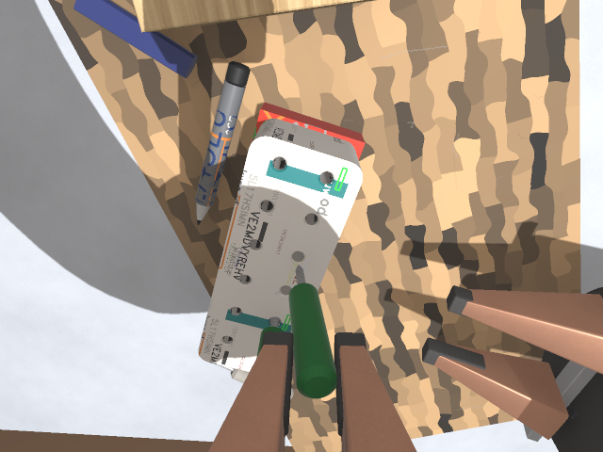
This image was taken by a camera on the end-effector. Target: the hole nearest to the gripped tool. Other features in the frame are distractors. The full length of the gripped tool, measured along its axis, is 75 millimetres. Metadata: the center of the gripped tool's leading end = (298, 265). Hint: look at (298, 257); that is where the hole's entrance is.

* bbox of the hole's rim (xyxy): [292, 252, 304, 262]
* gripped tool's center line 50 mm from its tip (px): (309, 332)
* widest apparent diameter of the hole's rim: 12 px
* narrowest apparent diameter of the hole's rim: 10 px
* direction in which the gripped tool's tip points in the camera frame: [-0.10, -0.35, 0.93]
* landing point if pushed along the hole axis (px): (298, 263)
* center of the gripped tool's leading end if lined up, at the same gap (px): (298, 258)
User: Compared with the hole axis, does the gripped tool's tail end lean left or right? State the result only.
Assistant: right
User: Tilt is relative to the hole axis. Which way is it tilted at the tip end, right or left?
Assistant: left
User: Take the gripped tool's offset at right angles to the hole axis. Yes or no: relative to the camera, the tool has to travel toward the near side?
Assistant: Yes
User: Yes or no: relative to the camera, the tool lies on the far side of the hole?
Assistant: Yes
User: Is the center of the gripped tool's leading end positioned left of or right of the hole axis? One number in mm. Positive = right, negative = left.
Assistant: 0.5
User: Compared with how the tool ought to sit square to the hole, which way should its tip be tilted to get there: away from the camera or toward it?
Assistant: Toward it
